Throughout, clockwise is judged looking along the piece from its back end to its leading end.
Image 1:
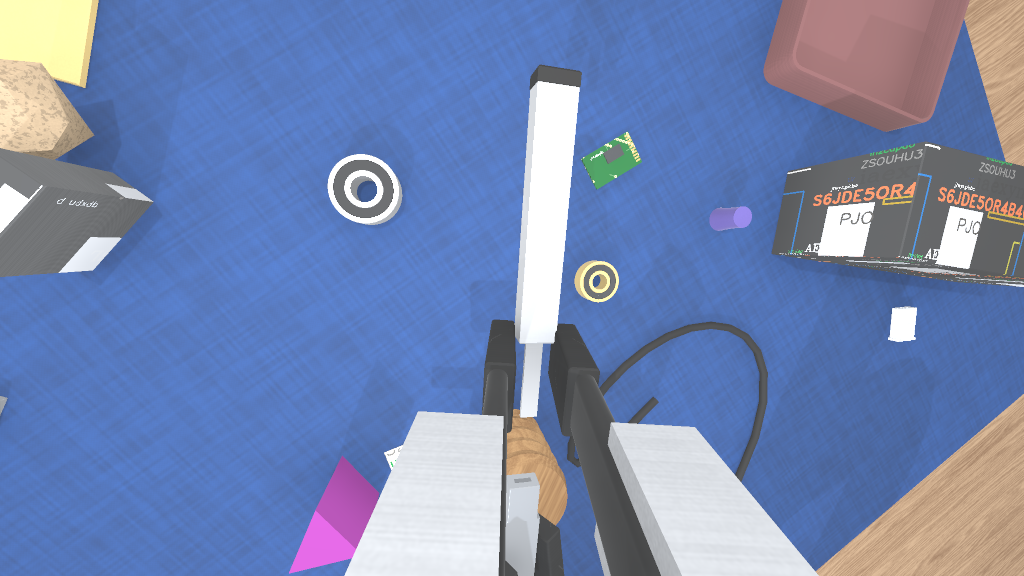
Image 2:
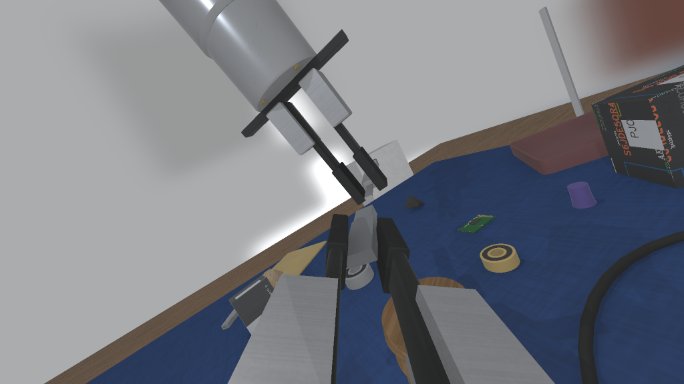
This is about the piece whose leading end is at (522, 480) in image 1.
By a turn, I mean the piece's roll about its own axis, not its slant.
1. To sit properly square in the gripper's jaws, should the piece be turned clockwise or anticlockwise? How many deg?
Clockwise, 31 degrees
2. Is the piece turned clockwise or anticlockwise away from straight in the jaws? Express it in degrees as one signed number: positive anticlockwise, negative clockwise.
+31
